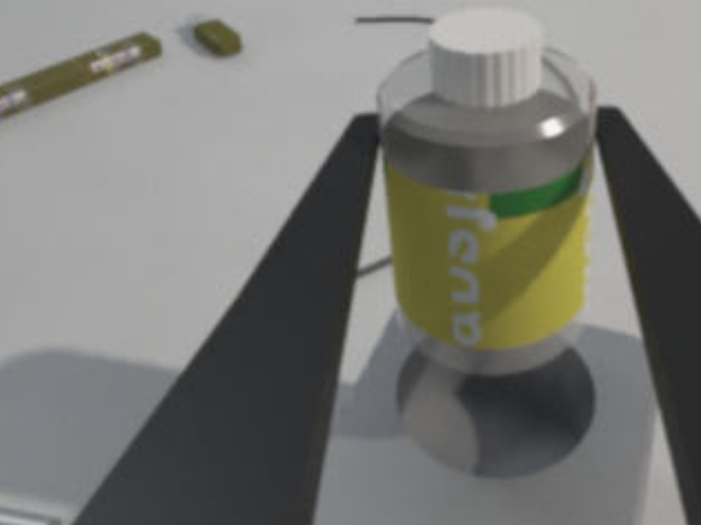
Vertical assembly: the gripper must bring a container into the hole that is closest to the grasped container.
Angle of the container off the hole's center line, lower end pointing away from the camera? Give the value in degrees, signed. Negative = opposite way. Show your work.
Lower end at (492, 307)
50 mm back along its center line: (487, 133)
If it were straight, that would be at (501, 139)
The difference has a component of 5.2 px farther from the camera
At about 2.53 px/mm, that's 5.2 / 2.53 = 2.1 mm
Its rear end leans asin(2.1 / 50) = 2° that way, so its lower end points closer to the camera
Final answer: -2
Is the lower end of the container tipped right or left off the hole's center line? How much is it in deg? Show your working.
Lower end at (492, 307)
50 mm back along its center line: (487, 133)
If it were straight, that would be at (501, 139)
The difference has a component of 13.8 px left
At about 4.56 px/mm, that's 13.8 / 4.56 = 3.0 mm
Its rear end leans asin(3.0 / 50) = 3° that way, so its lower end points right
Final answer: right, 3°
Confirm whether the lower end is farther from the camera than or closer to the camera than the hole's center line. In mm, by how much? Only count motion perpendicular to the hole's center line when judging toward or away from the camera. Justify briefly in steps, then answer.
Lower end at (492, 307), hole at (496, 388)
Gap along the axis ≈ 25.0 mm
Pushed straight in, it lands at (489, 377)
Its miss has a component of 10.3 px farther from the camera
Scale that way ≈ 3.11 px/mm
Offset = 10.3 / 3.11 = 3.3 mm
Final answer: farther, 3.3 mm
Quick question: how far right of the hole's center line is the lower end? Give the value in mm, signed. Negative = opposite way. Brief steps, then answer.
Lower end at (492, 307), hole at (496, 388)
Gap along the axis ≈ 25.0 mm
Pushed straight in, it lands at (489, 377)
Its miss has a component of 7.5 px left
Scale that way ≈ 3.85 px/mm
Offset = 7.5 / 3.85 = 1.9 mm
Final answer: -1.9
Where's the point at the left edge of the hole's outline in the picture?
(397, 382)
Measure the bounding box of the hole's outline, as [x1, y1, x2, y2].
[396, 315, 595, 478]
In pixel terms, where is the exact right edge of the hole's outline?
(595, 394)
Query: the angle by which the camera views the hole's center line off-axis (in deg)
40°
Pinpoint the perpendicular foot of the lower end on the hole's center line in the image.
(500, 318)
